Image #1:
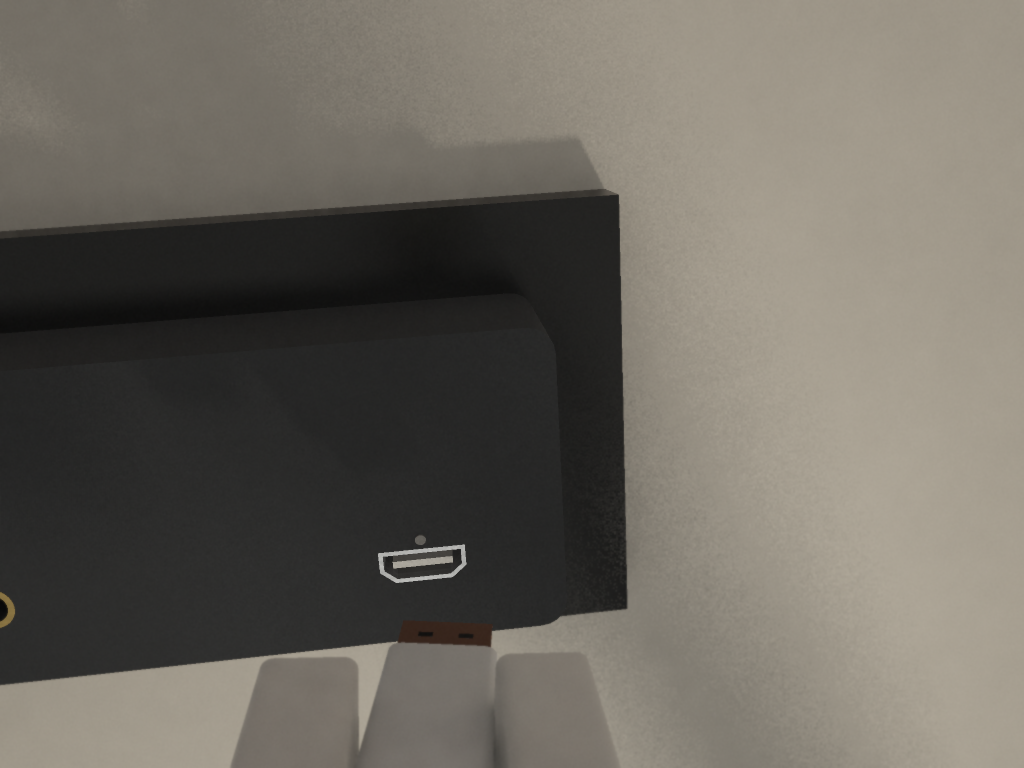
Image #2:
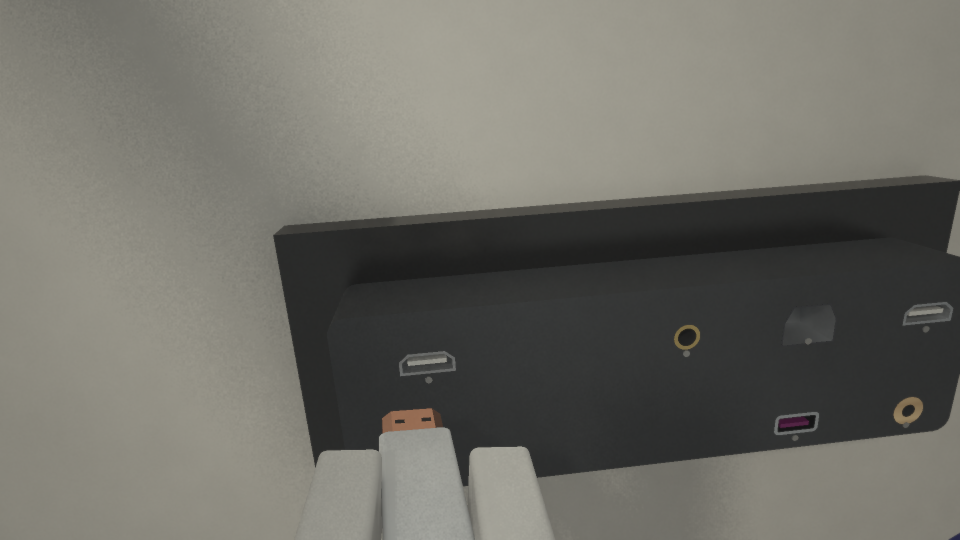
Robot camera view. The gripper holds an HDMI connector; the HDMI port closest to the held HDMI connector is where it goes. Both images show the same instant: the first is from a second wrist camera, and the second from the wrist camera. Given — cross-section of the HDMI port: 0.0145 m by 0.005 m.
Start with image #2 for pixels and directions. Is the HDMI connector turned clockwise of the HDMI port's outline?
Yes.

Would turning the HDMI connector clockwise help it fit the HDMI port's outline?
No.

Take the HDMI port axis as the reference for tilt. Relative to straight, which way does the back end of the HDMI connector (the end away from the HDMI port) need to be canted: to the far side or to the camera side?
Camera side

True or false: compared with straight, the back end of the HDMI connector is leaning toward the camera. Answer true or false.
false

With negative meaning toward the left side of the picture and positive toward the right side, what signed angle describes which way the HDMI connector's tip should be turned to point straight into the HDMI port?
+6°

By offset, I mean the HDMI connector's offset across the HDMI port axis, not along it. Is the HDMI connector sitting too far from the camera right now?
Yes

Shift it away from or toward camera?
Toward
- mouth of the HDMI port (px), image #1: (423, 564)
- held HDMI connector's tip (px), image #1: (447, 634)
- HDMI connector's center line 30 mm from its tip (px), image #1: (428, 758)
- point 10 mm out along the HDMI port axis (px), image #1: (422, 593)
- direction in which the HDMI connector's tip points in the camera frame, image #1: [0.01, -0.20, 0.98]
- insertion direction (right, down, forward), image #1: [-0.10, -0.29, 0.95]
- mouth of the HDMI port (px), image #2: (427, 363)
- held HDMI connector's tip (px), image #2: (411, 416)
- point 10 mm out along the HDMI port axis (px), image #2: (427, 380)
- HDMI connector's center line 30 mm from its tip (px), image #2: (424, 514)
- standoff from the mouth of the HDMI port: 24.9 mm
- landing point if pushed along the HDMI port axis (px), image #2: (413, 368)
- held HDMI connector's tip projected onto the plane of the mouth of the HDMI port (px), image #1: (444, 555)
